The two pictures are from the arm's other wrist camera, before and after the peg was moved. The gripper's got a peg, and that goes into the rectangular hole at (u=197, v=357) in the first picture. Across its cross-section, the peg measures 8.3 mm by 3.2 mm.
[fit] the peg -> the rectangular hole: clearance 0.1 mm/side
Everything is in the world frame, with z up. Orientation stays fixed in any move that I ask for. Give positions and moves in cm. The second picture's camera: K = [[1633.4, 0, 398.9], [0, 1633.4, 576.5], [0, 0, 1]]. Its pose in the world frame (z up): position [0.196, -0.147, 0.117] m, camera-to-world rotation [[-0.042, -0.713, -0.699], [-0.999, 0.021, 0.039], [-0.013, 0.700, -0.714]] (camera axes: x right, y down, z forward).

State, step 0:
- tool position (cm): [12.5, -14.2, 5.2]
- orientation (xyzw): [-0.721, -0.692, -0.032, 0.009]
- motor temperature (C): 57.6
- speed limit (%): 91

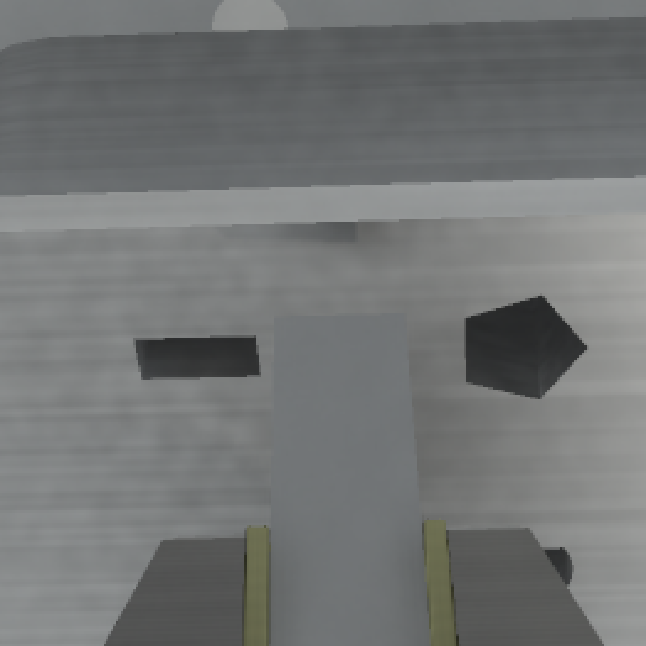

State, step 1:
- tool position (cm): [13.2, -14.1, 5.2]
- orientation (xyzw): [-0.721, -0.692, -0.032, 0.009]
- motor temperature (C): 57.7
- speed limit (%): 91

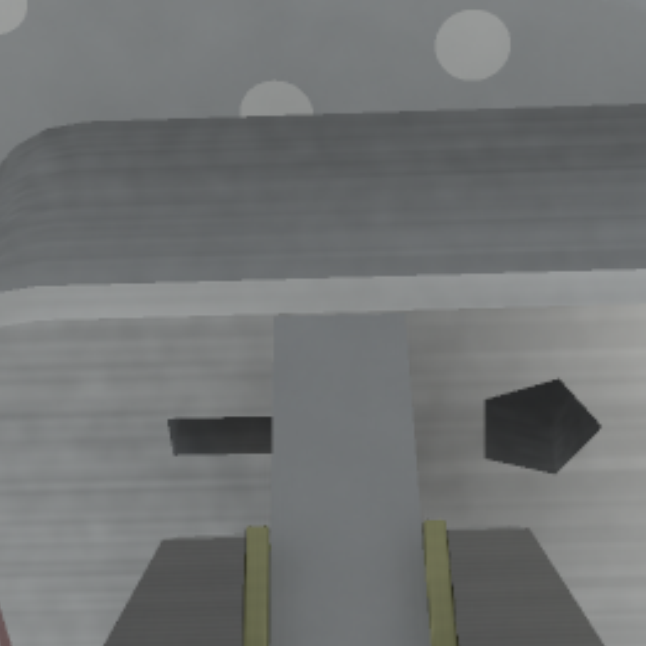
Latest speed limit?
91%
